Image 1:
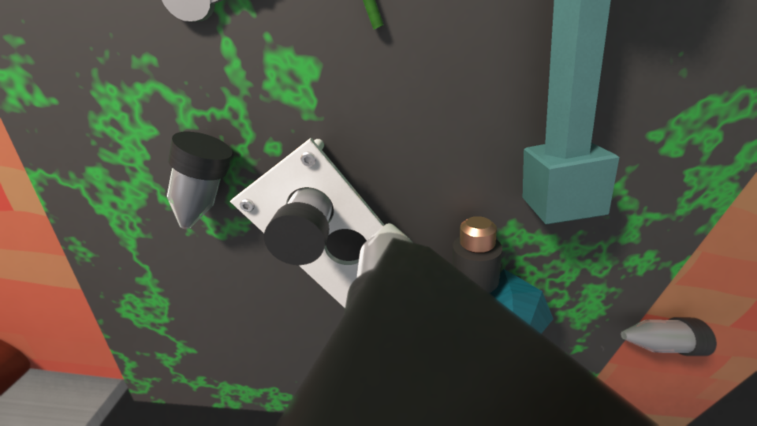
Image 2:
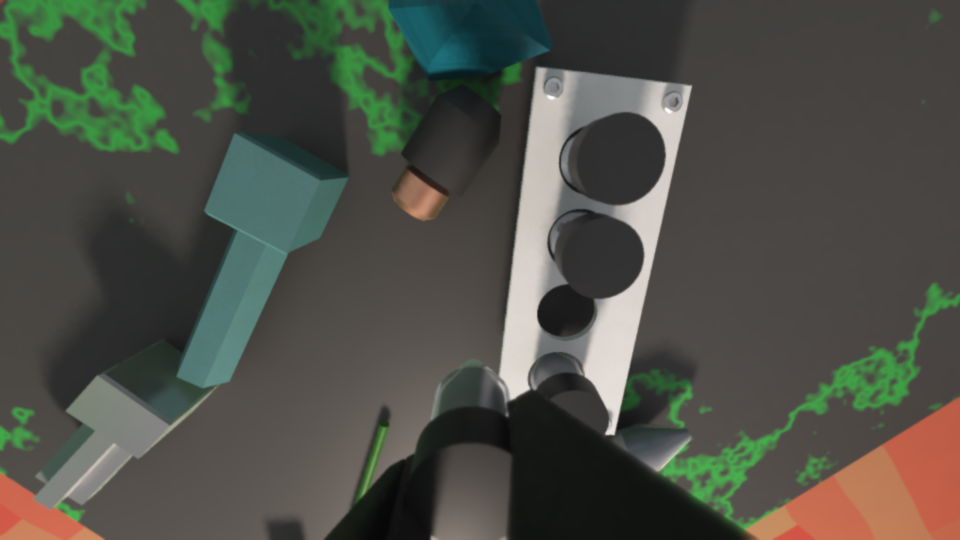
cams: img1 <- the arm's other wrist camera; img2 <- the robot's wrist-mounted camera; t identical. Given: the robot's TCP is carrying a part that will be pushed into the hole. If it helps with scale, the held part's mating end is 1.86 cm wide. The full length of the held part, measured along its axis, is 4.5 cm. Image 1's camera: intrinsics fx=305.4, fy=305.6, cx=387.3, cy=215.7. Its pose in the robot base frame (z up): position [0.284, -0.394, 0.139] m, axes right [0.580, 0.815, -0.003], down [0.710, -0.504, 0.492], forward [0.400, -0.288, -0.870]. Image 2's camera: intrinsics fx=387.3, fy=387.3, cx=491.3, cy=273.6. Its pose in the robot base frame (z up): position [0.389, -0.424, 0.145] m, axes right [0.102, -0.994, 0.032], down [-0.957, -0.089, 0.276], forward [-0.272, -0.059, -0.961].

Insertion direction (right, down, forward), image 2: [-0.03, -0.28, 0.96]
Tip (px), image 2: [473, 366]
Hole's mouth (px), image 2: [567, 313]

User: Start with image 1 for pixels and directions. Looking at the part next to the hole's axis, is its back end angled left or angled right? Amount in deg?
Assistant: 0 degrees

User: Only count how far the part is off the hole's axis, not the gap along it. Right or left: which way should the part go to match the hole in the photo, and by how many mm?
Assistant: Left, 16.6 mm

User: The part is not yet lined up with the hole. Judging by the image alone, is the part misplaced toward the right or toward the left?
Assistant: Toward the right

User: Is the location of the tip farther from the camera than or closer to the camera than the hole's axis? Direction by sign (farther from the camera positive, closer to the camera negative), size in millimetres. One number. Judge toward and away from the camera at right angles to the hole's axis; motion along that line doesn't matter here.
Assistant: -28.4

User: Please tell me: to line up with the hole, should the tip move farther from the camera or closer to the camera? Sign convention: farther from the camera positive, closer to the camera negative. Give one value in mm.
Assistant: 28.4
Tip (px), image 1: [389, 229]
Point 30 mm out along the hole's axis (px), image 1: [337, 292]
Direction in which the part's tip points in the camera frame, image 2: [-0.03, -0.28, 0.96]
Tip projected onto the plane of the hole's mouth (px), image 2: [474, 330]
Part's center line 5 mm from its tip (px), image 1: [389, 236]
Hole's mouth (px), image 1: [346, 247]
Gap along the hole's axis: 24.8 mm
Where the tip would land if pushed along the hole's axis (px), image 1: [389, 198]

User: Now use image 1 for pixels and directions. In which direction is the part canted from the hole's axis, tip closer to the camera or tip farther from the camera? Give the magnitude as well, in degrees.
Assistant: 0 degrees
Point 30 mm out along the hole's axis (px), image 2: [591, 353]
